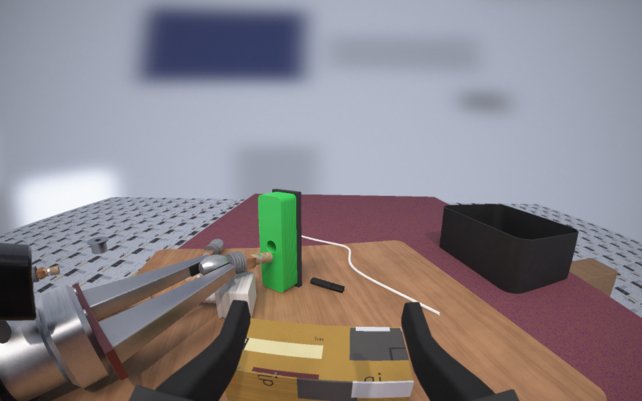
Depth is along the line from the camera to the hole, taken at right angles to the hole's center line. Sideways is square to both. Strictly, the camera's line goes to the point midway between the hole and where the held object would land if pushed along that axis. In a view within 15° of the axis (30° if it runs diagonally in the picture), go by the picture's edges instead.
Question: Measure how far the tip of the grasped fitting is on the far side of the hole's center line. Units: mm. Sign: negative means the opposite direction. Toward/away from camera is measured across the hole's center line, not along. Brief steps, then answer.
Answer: Tip at (269, 256), hole at (271, 246)
Gap along the axis ≈ 2.1 mm
Pushed straight in, it lands at (271, 256)
Its miss has a component of 4.0 px further from the camera
Scale that way ≈ 0.7 px/mm
Offset = 4.0 / 0.7 = 5.7 mm
So: 5.7
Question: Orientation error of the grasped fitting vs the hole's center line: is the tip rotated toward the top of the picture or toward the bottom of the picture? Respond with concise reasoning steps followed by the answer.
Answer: Tip at (269, 256)
50 mm back along its center line: (224, 264)
If it were straight, that would be at (229, 274)
The difference has a component of 10.4 px toward the top of the picture
At about 1.19 px/mm, that's 10.4 / 1.19 = 8.7 mm
Its back end leans asin(8.7 / 50) = 10° that way, so its tip points toward the bottom of the picture
So: Down
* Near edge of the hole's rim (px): (275, 245)
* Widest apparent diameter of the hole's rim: 12 px
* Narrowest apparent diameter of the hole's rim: 8 px
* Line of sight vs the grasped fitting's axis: 52 degrees
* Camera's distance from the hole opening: 27.3 cm
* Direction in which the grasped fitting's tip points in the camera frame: [0.63, -0.01, 0.78]
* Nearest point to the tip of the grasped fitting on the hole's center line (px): (269, 247)
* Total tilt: 10 degrees
